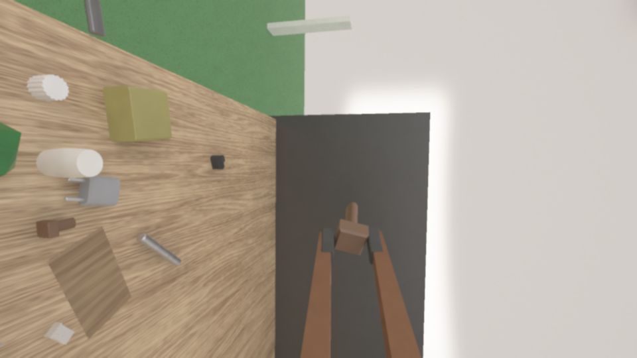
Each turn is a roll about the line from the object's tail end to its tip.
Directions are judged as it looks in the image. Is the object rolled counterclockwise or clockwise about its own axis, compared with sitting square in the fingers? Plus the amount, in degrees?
15 degrees clockwise

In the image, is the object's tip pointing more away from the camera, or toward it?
Away
